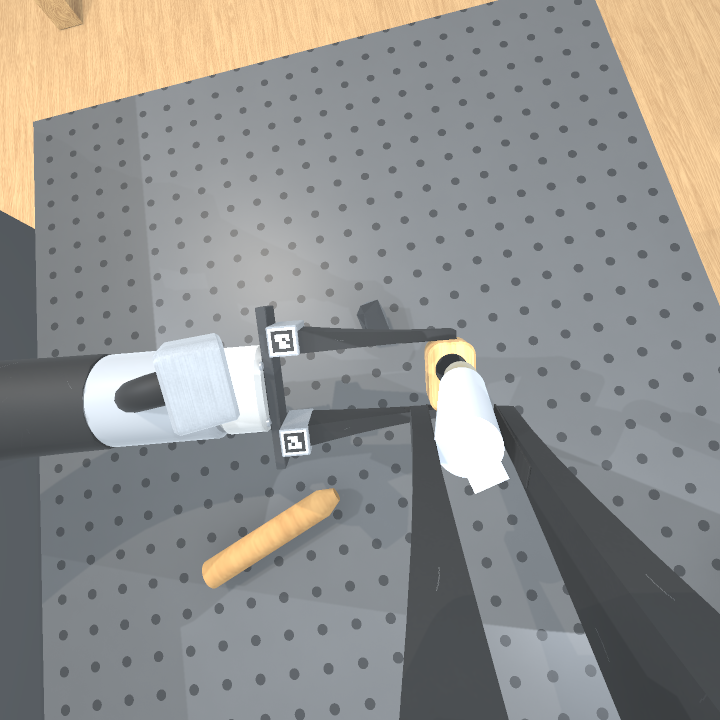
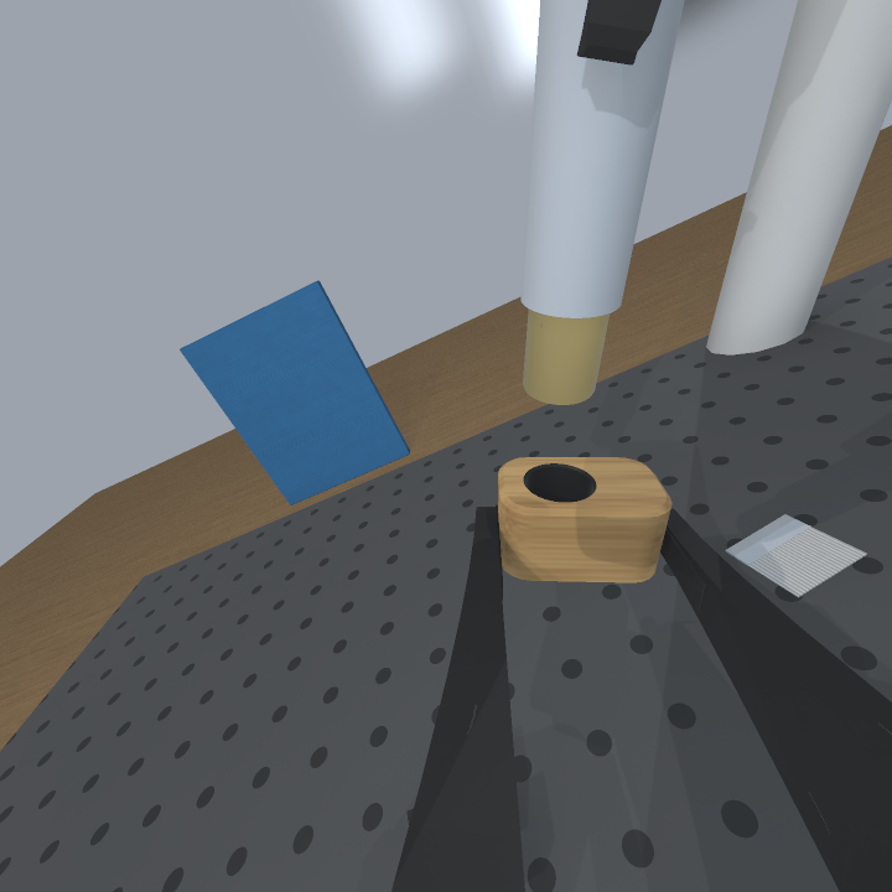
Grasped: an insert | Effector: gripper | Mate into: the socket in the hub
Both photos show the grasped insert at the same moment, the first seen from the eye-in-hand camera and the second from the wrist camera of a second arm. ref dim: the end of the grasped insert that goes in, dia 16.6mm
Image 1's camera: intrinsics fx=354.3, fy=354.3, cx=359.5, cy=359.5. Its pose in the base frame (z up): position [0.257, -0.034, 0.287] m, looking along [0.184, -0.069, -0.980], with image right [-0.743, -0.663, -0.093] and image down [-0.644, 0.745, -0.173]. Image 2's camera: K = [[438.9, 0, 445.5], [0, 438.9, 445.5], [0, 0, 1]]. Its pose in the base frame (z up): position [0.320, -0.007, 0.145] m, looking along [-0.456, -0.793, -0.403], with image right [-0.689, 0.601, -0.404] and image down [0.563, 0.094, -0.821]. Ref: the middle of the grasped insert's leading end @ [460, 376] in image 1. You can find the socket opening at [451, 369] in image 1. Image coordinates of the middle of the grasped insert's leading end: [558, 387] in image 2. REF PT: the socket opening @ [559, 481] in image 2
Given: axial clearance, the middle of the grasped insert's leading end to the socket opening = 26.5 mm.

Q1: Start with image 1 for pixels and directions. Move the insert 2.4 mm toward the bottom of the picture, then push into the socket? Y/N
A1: No. Tilt the insert's tail end 9° right, pivoting on its tip. Then make that move, and guide it straight in.
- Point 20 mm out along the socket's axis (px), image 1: [458, 378]
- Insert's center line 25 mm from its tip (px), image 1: [462, 391]
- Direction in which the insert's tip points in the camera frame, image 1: [0.24, -0.22, 0.95]
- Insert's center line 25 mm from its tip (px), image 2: [572, 278]
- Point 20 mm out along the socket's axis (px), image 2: [566, 412]
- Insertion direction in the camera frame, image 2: [0.04, 0.88, 0.47]
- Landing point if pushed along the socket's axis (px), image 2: [550, 481]
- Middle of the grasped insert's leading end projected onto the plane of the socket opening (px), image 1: [451, 365]
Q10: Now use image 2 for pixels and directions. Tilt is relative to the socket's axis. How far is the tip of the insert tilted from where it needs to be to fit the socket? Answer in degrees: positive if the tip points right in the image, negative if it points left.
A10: -3°
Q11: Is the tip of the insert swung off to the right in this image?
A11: No.
